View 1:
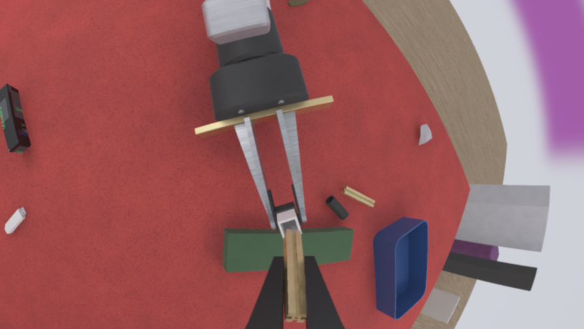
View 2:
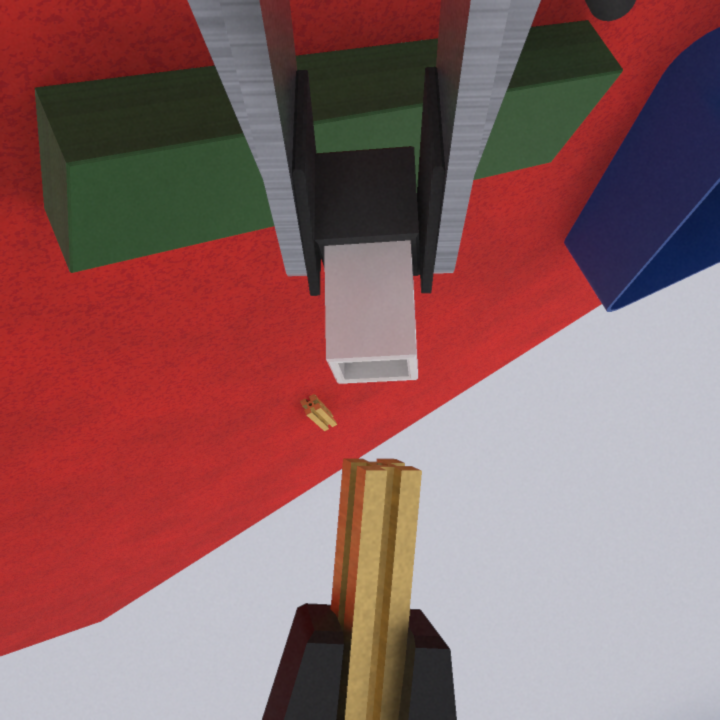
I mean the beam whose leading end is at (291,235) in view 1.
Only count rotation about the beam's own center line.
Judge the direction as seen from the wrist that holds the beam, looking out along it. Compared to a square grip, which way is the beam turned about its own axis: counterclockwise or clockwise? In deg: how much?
clockwise, 13°
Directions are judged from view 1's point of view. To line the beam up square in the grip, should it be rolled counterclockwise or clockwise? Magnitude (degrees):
counterclockwise, 13°
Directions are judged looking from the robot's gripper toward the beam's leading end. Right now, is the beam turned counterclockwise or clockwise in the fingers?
clockwise
